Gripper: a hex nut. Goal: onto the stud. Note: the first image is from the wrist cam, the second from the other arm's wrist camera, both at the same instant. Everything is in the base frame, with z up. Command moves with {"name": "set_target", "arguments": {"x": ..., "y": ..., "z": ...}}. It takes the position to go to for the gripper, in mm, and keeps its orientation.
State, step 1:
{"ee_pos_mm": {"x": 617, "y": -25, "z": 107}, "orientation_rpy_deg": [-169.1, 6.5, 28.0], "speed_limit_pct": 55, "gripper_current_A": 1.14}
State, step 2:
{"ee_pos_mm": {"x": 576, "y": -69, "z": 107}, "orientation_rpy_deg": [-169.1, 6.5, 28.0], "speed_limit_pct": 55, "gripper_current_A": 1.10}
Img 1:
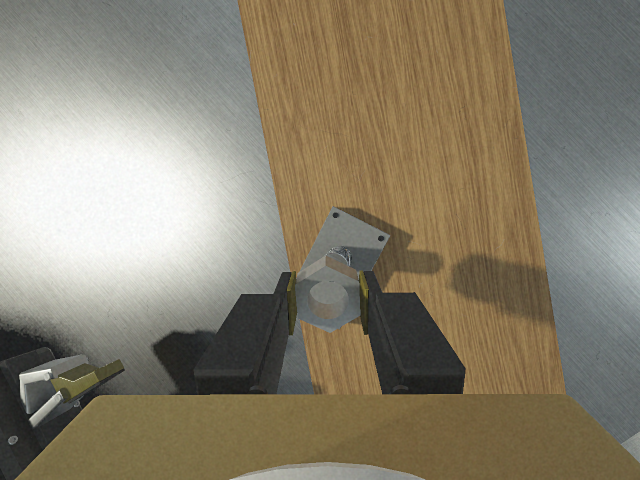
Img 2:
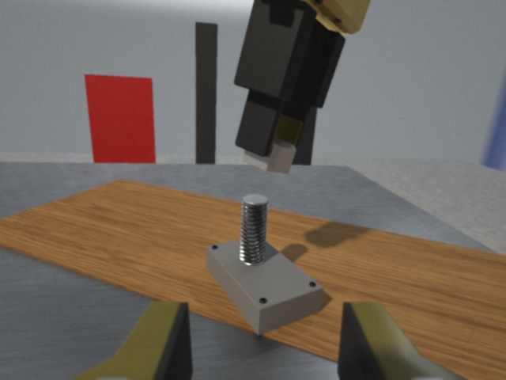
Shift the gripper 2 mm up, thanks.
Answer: {"name": "set_target", "arguments": {"x": 576, "y": -69, "z": 109}}

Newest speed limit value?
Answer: 55%

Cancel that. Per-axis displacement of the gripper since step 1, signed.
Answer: {"x": -41, "y": -44, "z": 0}
